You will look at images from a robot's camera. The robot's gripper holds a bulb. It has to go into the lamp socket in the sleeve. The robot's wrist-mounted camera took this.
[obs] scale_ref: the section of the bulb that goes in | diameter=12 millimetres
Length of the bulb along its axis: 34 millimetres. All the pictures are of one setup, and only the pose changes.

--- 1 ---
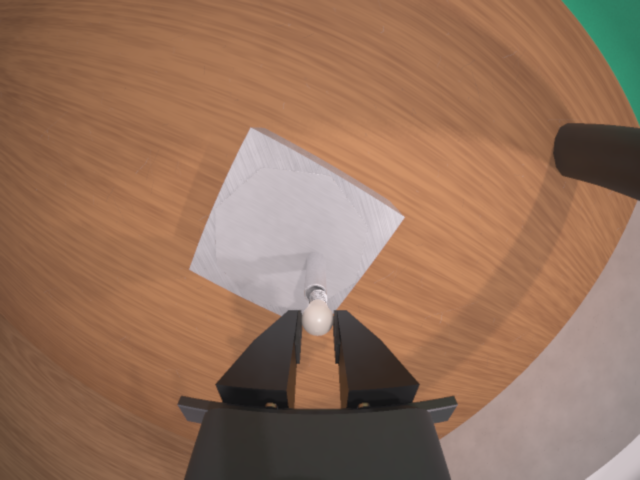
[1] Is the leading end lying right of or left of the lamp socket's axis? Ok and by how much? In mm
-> 2.0 mm right
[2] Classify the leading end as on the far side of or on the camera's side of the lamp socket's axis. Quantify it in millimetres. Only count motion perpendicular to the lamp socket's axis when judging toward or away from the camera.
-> 0.6 mm to the far side
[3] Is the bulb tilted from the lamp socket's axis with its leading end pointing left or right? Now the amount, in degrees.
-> 1 deg right

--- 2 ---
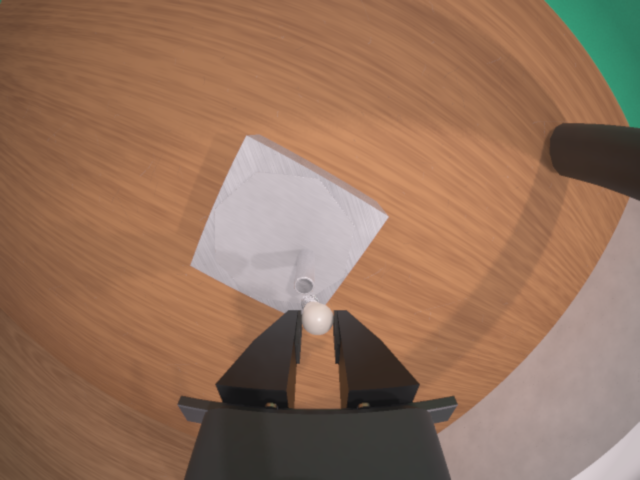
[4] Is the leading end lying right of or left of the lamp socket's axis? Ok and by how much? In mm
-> 4.2 mm right
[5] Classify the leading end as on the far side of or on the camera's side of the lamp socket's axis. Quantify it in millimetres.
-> 1.5 mm to the camera's side
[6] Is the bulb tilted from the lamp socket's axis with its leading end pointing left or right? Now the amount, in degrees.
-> 13 deg left

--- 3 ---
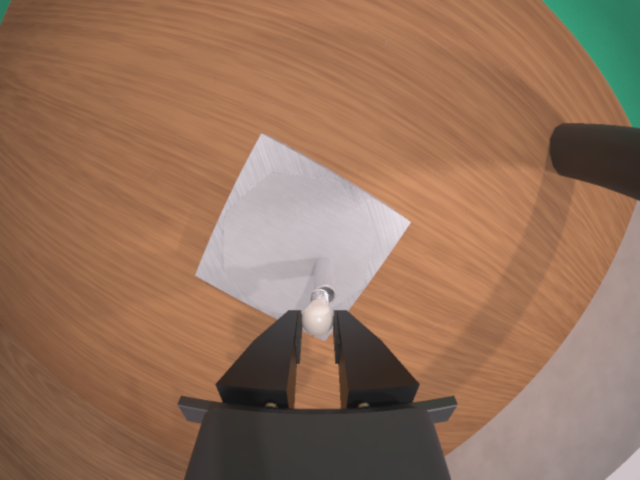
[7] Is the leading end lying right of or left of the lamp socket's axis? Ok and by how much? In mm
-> 3.5 mm left
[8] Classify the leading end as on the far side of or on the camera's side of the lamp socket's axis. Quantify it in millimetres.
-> 0.3 mm to the camera's side
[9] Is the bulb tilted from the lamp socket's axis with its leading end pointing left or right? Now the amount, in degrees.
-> 4 deg right
